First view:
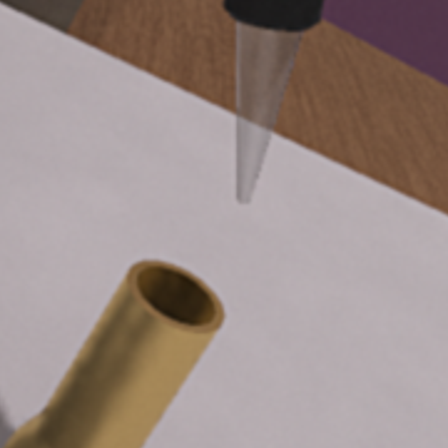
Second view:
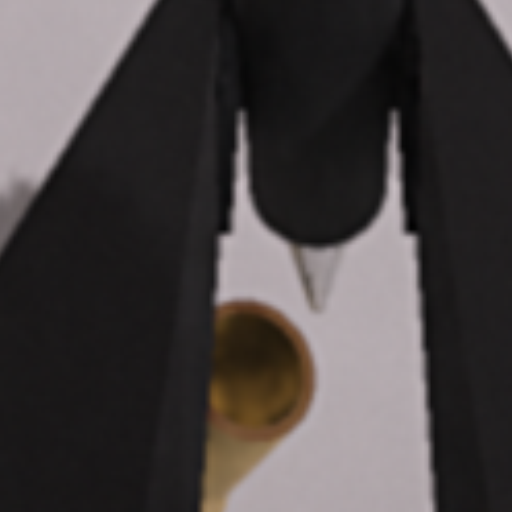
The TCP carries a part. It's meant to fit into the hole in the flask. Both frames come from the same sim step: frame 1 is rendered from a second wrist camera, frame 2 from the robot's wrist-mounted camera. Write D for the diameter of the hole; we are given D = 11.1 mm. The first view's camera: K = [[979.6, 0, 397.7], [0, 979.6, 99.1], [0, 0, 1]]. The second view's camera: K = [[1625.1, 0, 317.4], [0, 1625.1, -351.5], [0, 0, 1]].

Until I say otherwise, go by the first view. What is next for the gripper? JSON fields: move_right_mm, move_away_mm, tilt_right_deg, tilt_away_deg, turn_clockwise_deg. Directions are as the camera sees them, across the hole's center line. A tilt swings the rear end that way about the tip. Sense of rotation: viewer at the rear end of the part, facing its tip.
{"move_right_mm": -0.8, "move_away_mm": -0.1, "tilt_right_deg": 22, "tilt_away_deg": 0, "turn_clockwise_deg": 0}
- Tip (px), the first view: [243, 202]
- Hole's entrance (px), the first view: [176, 295]
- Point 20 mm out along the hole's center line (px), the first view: [256, 169]
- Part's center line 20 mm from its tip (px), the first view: [267, 44]
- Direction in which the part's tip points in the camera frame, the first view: [-0.18, 0.95, 0.26]
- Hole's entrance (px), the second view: [251, 368]
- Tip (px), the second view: [317, 304]
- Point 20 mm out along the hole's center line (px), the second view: [328, 283]
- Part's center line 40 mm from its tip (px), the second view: [317, 76]
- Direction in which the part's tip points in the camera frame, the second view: [0.00, 0.71, 0.71]
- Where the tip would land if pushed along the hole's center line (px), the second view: [258, 368]
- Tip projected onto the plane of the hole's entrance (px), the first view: [182, 298]
